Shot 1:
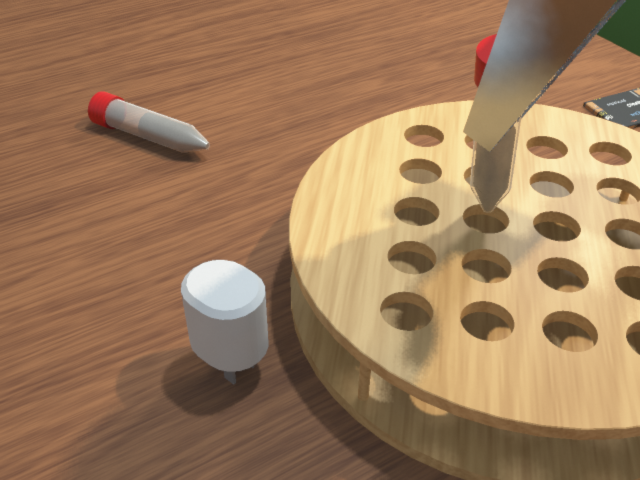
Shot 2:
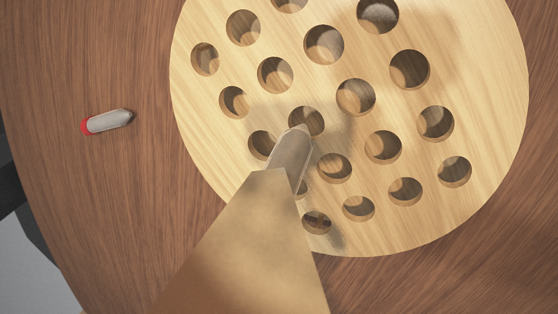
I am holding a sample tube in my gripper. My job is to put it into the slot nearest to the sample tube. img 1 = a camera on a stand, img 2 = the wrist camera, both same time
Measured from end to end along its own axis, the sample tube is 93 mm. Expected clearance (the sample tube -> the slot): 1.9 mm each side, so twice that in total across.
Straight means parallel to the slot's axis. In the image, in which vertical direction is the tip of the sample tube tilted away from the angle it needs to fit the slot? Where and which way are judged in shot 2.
Up
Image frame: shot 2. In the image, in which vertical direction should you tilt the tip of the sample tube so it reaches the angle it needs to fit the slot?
Down
